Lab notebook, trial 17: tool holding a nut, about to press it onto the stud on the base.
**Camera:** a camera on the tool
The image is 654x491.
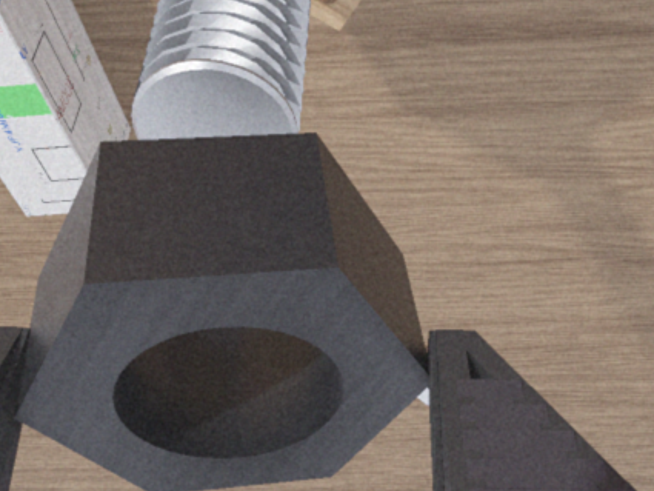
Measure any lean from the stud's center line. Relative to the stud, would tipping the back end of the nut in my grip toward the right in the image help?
No
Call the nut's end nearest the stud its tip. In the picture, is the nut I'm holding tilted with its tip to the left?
Yes
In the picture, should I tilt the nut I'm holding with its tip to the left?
No
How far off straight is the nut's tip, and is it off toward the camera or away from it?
6.6°, away from the camera
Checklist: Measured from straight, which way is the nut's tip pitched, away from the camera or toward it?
The tip is pitched 6.6° away from the camera.
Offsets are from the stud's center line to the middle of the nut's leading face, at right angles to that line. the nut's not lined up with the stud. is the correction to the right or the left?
to the left
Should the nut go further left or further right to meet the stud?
left
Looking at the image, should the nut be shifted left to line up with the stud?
Yes
